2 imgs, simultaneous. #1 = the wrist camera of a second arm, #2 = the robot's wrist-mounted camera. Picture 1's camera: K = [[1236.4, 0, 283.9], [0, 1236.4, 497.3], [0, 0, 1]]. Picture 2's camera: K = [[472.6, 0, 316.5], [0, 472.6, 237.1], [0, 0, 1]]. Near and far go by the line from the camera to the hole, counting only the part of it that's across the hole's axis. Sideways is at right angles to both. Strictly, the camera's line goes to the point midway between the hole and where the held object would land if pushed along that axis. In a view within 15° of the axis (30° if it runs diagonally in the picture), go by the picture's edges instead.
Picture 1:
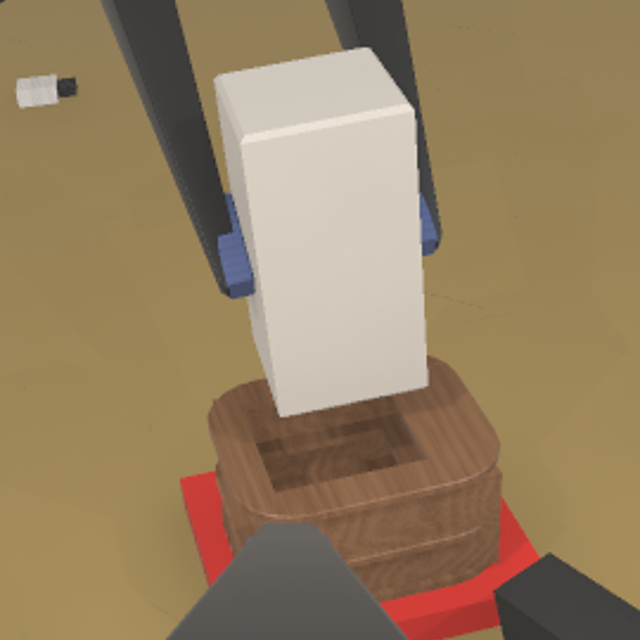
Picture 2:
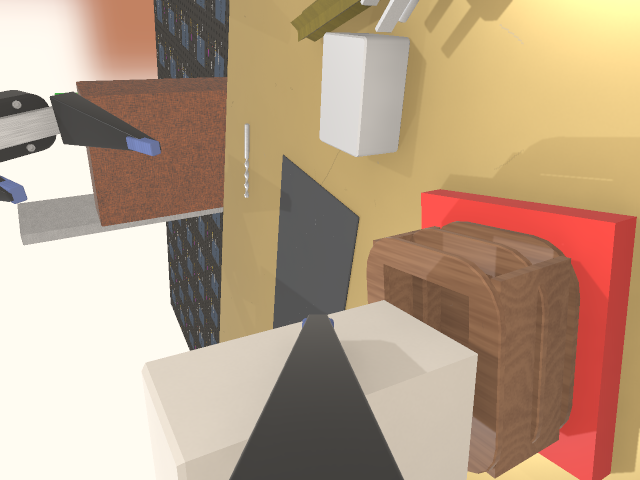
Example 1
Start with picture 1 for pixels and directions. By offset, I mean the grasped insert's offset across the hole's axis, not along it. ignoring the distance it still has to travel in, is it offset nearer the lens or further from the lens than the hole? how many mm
further from the lens, 13.1 mm
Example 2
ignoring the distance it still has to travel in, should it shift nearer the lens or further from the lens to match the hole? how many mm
nearer the lens, 13.1 mm
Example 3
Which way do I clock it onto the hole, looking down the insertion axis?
Counterclockwise
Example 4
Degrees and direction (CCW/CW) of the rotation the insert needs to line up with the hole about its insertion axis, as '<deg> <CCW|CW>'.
3 CCW
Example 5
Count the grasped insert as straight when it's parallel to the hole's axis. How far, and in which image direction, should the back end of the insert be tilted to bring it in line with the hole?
2° to the right
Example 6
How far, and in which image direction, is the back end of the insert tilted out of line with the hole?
2° to the left
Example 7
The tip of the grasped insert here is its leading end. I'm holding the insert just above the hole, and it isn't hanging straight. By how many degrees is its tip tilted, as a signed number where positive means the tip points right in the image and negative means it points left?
2°
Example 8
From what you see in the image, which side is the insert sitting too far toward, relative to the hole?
The right
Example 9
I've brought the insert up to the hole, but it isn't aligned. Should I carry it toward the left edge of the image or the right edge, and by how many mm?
The left edge, 2.8 mm
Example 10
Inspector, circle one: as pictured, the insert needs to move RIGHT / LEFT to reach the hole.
Left
